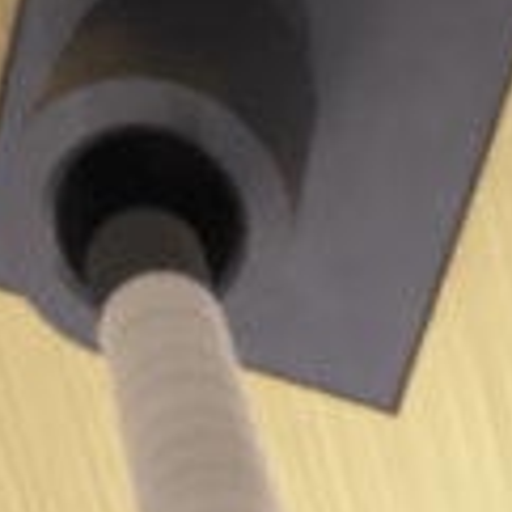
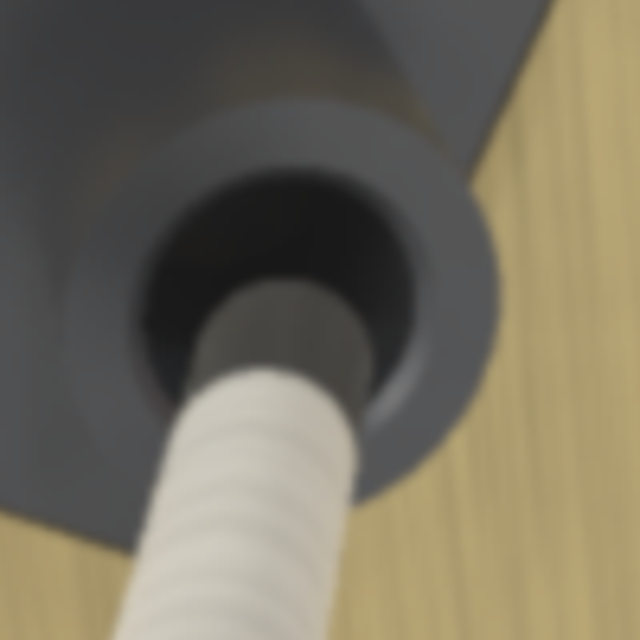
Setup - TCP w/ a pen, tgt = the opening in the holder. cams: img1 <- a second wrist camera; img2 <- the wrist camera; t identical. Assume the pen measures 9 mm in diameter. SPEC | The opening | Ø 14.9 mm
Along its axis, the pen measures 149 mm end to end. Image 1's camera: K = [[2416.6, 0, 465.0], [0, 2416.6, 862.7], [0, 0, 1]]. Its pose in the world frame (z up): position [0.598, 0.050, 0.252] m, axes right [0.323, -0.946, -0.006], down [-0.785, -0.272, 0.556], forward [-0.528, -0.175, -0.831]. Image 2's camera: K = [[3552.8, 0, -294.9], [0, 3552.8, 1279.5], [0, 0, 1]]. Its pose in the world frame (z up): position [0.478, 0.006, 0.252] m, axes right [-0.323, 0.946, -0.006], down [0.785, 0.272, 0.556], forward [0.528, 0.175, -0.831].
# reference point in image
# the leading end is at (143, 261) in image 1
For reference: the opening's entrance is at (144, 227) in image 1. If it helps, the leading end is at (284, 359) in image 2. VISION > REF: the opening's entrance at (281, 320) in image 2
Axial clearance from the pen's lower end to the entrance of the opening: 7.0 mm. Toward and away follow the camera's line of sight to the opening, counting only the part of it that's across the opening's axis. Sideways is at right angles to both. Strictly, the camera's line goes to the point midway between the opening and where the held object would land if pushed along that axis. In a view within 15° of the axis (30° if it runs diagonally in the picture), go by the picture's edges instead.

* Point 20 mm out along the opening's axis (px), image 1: (112, 320)
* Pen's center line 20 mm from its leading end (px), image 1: (168, 358)
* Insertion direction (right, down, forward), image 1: [0.01, -0.56, 0.83]
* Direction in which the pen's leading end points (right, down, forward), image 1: [-0.20, -0.54, 0.82]
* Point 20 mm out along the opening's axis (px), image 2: (333, 455)
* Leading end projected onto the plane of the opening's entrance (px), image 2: (268, 315)
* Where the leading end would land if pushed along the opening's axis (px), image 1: (154, 231)

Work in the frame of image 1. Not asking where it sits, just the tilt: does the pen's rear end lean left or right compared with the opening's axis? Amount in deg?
11° right

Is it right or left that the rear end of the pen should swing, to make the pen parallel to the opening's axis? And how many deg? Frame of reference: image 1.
11° left

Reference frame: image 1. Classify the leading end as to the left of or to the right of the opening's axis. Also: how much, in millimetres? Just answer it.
0.8 mm right

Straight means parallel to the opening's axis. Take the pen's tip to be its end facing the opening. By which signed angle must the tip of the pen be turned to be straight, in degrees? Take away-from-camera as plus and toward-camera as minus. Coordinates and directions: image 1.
-4°
